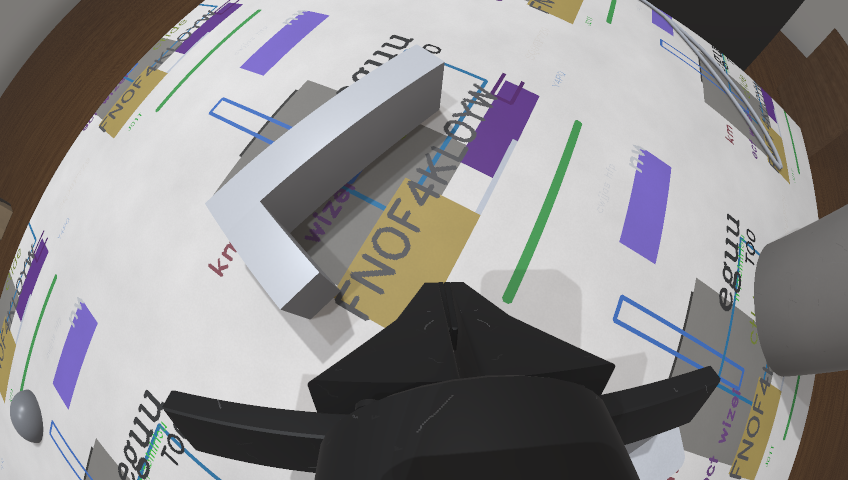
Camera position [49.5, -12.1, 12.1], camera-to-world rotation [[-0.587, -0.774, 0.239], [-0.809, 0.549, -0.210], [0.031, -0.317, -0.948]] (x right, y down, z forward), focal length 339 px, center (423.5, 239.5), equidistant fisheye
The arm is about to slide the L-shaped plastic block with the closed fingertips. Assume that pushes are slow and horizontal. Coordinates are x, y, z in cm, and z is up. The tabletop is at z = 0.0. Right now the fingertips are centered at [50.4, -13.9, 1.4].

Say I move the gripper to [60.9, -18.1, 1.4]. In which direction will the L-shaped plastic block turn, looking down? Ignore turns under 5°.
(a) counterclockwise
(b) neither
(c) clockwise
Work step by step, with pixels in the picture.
The push goes from [443, 292] to [378, 55].
In the picture, it goes mostly up.
The center of mass is at [324, 170].
The push's line passes right of the center of mass.
Pushing up, right of the center of mass, turns it counterclockwise.
Answer: a
